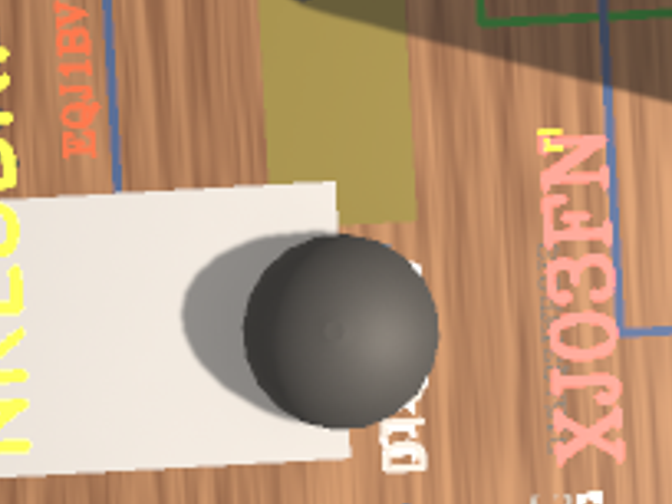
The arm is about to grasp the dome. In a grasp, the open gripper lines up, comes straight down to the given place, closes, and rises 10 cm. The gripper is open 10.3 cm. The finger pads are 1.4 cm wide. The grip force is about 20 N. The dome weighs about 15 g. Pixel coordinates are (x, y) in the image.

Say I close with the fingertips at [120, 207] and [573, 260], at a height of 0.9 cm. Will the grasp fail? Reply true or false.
true
